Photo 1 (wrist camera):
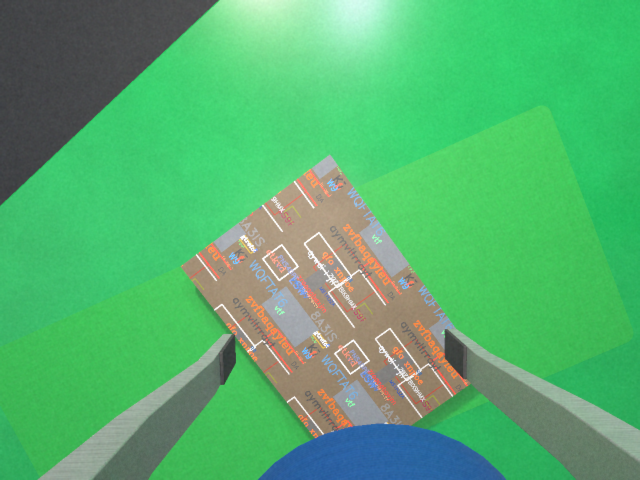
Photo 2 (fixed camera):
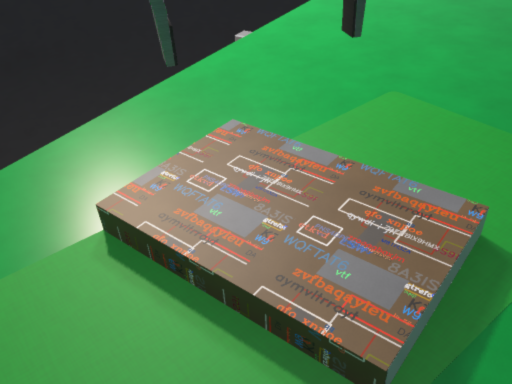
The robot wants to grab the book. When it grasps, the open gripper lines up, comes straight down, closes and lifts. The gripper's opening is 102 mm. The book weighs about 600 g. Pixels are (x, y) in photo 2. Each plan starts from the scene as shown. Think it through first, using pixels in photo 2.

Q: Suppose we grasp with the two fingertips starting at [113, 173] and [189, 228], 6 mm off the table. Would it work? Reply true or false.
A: Way in: a finger hits the book at [194, 204].
Answer: false

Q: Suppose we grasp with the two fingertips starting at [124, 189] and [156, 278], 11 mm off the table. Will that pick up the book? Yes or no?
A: Way in: clear.
The fingers overlap it by 13 mm from their tips.
They meet a corner or a slope.
That's too steep for friction to hold.
Answer: No
